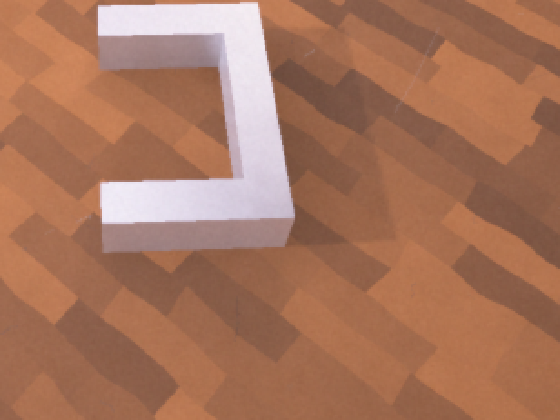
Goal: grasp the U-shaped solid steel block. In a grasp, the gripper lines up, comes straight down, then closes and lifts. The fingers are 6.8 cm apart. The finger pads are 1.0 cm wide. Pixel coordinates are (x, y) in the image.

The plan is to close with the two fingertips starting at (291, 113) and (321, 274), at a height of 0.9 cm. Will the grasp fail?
Yes.
